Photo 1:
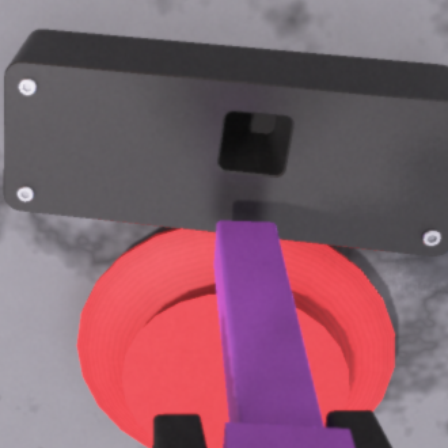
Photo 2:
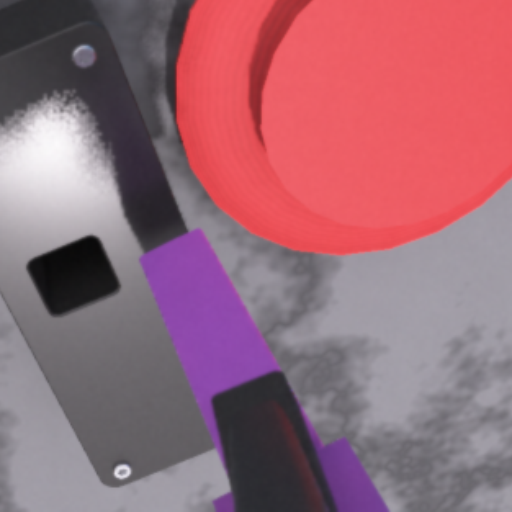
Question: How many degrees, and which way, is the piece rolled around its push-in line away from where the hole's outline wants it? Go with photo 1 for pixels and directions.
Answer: 3.7° counterclockwise.
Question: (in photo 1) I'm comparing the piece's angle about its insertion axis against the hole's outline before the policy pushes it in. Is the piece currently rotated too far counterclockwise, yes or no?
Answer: Yes.
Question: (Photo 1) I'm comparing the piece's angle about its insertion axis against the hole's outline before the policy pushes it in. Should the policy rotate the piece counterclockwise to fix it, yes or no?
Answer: No.
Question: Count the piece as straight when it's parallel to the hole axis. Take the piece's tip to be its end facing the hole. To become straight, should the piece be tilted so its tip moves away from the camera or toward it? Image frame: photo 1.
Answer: It should be tilted so its tip moves away from the camera.
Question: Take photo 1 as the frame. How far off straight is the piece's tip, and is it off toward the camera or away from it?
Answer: 1.7°, toward the camera
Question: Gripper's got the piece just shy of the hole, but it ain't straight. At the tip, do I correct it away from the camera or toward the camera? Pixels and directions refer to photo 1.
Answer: Away
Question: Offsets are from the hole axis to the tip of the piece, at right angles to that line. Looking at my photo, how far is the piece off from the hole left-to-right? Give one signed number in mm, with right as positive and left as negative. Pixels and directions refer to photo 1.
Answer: -5.1 mm
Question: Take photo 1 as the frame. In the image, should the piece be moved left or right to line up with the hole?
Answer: Right
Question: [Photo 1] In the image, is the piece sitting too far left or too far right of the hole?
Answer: Left
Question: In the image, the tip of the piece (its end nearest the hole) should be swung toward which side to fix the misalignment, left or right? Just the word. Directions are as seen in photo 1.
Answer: right
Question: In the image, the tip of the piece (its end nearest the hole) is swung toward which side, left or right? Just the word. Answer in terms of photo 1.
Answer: left
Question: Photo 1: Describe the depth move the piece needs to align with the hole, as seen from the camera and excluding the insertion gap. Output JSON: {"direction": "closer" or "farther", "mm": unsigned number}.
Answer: {"direction": "closer", "mm": 19.2}
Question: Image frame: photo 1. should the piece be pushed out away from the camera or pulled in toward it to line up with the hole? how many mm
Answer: pulled in toward the camera, 19.2 mm
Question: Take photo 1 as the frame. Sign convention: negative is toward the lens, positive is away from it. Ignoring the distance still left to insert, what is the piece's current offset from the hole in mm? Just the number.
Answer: 19.2
